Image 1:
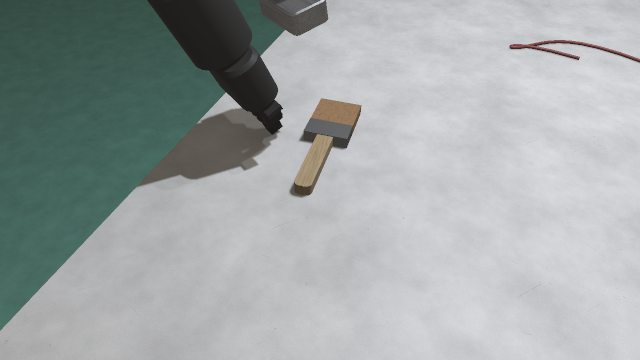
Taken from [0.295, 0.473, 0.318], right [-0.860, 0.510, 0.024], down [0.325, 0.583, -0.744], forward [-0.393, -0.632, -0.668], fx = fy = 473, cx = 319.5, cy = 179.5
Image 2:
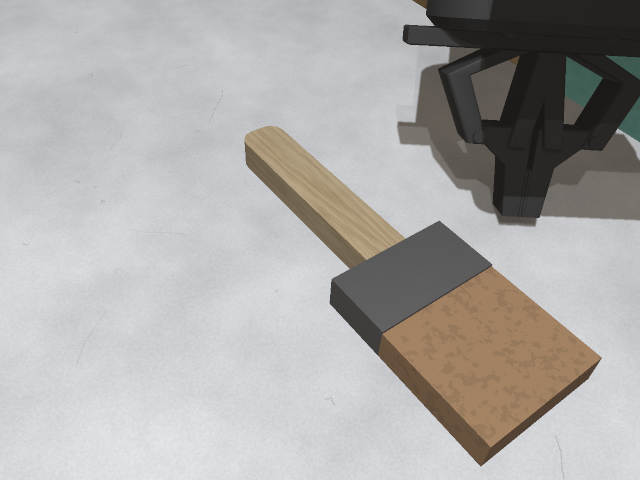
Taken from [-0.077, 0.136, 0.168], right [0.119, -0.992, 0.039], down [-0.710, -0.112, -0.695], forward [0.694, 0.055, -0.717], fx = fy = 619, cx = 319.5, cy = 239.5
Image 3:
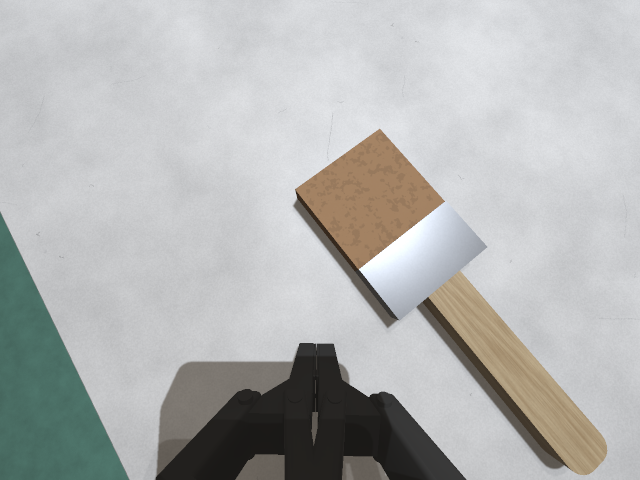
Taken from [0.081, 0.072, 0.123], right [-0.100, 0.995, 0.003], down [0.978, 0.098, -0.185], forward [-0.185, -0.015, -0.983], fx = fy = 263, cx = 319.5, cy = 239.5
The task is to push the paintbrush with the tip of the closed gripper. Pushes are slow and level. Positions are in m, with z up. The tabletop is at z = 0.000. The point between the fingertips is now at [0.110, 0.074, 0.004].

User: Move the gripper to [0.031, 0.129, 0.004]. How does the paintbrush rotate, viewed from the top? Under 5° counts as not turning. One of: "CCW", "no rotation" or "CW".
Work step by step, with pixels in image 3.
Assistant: The push goes from [316, 359] to [447, 196].
In image 3, it goes mostly up.
The center of mass is at [425, 269].
The push's line passes left of the center of mass.
Pushing up, left of the center of mass, turns it clockwise.
Answer: CW

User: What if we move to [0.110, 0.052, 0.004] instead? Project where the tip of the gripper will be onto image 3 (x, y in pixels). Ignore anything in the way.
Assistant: [265, 353]
